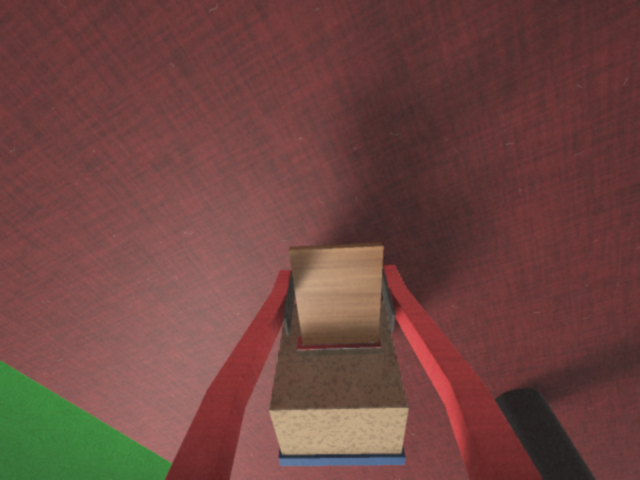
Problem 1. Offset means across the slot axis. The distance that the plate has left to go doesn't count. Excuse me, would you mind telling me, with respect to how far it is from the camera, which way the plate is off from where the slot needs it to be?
Too near the camera
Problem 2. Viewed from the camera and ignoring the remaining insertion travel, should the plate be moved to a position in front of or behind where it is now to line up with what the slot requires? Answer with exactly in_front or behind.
behind
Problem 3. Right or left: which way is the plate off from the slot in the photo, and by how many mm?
Right, 1 mm
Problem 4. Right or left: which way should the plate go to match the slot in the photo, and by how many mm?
Left, 1 mm
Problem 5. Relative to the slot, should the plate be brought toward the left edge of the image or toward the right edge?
It should be brought toward the left edge.
